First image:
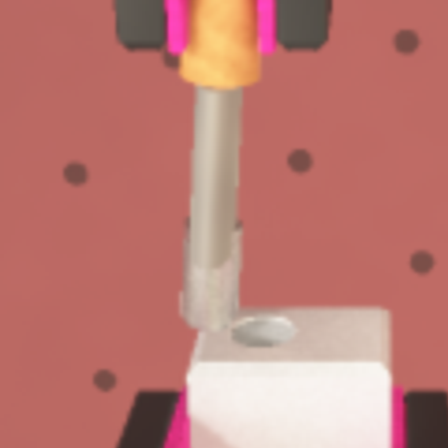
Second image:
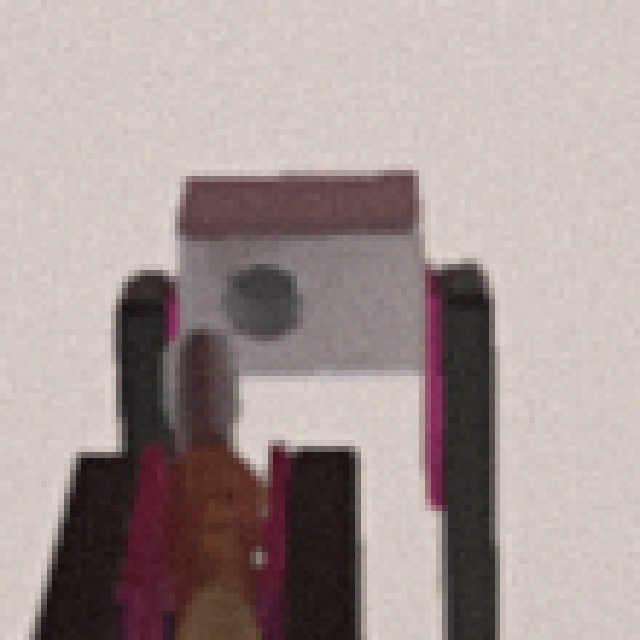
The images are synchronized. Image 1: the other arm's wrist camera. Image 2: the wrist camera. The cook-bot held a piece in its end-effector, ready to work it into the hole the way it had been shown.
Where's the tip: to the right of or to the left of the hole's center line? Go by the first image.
Left
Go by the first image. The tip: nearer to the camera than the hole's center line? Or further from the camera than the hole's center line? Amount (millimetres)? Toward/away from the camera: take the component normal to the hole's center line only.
3.2 mm nearer
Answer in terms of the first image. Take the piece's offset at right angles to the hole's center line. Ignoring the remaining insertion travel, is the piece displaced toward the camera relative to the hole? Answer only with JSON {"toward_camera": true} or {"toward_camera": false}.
{"toward_camera": true}
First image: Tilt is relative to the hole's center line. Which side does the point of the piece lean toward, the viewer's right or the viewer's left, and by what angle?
The viewer's left, 5°
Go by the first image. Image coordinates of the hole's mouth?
x=262, y=331
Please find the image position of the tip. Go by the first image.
x=209, y=319
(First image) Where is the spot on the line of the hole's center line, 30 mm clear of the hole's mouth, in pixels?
x=254, y=98
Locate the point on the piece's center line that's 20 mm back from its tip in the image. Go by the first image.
x=216, y=163
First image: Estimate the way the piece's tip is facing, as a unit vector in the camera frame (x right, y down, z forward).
[-0.08, 0.93, 0.35]
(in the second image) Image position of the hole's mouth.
x=262, y=302
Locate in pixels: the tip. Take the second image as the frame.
x=200, y=356
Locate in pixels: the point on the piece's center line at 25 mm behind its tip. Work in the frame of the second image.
x=208, y=467
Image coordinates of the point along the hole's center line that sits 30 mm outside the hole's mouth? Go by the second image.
x=251, y=430
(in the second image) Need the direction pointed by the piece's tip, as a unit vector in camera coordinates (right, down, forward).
[-0.07, -0.27, 0.96]
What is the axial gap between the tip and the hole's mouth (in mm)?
3.6
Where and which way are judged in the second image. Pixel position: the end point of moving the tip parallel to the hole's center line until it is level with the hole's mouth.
x=202, y=341
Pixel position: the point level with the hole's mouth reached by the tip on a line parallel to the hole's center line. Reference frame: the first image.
x=210, y=346
